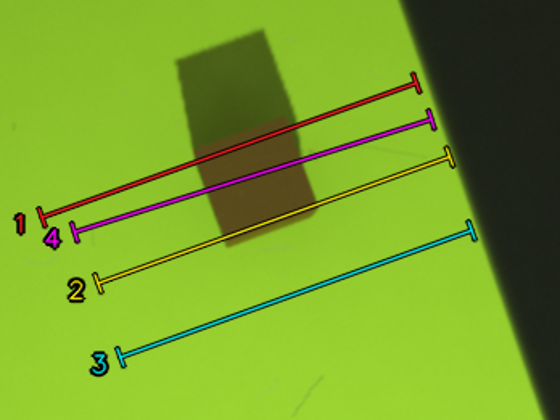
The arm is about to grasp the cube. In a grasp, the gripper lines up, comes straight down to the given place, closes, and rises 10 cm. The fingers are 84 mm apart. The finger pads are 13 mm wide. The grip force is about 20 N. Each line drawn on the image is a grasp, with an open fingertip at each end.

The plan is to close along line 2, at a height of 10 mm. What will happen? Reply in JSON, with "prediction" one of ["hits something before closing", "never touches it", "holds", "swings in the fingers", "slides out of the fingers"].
{"prediction": "holds"}
